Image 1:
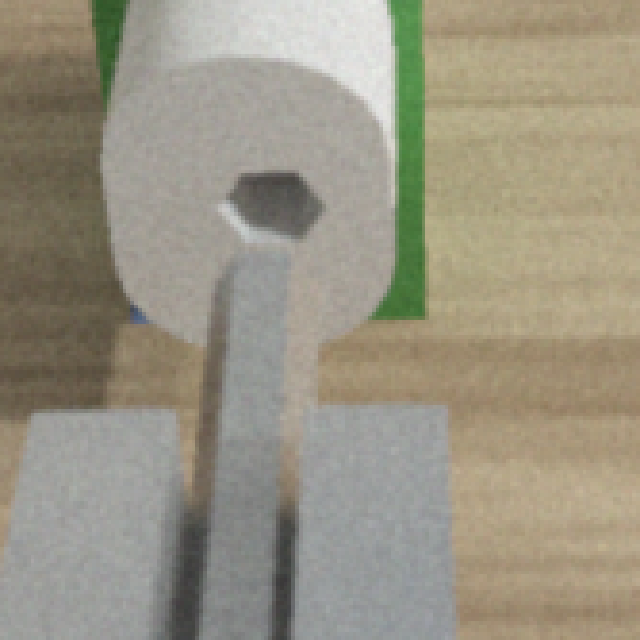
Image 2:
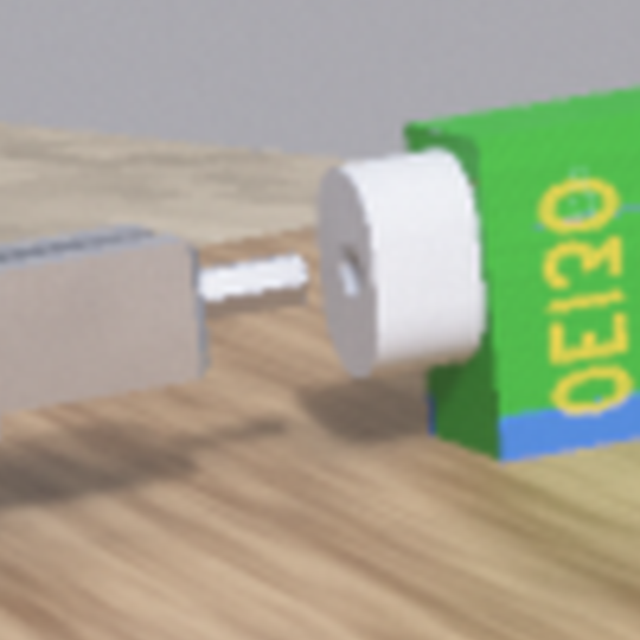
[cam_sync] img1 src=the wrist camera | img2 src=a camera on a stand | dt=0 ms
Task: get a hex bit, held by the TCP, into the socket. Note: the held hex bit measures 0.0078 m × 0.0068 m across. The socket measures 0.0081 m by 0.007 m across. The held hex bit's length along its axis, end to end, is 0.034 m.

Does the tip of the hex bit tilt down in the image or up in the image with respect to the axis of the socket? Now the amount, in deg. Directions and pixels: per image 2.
0 degrees
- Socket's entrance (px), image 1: [272, 207]
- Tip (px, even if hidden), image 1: [267, 281]
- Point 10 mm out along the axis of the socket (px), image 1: [265, 307]
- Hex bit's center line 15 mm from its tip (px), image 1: [254, 451]
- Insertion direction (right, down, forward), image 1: [-0.01, -0.54, 0.84]
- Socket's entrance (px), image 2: [351, 270]
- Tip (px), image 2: [300, 278]
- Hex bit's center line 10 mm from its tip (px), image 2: [234, 289]
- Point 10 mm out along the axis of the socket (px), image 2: [284, 281]
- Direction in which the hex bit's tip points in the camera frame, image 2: [0.96, -0.19, 0.20]
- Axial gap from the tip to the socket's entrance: 7.6 mm
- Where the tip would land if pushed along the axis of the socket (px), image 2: [351, 269]
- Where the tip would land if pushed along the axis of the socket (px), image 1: [272, 207]
